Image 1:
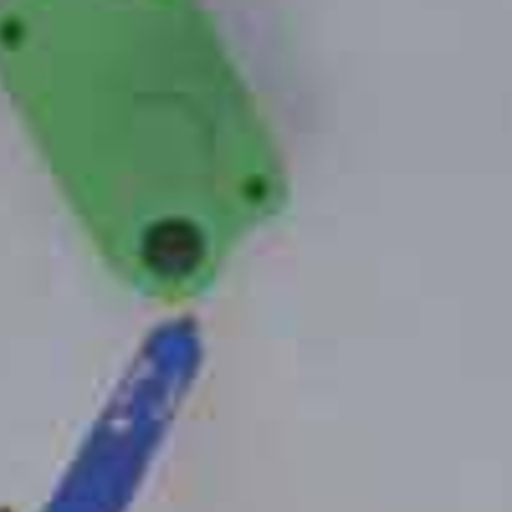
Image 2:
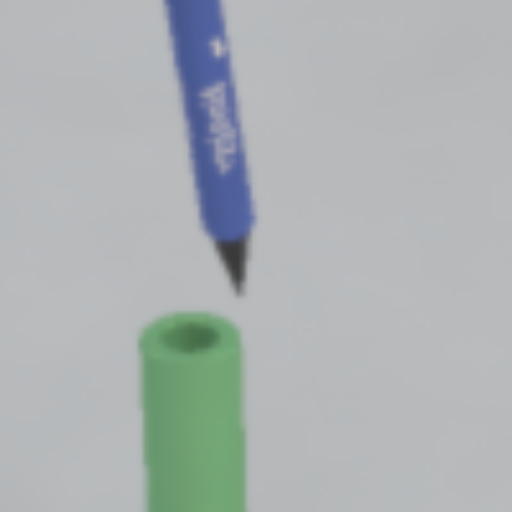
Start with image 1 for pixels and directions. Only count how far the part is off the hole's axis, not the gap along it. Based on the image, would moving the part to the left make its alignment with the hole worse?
No
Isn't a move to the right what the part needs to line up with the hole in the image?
No
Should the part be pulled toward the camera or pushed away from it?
pulled
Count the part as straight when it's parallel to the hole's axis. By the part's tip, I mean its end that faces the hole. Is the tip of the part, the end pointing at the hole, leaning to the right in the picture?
Yes
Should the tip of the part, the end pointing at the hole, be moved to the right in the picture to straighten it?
No
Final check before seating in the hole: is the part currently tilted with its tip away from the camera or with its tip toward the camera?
It is tilted with its tip 4° away from the camera.
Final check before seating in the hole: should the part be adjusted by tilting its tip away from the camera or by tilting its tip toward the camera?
It should be adjusted by tilting its tip 4° toward the camera.
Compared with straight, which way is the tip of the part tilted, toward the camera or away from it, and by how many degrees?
Away from the camera, 4°
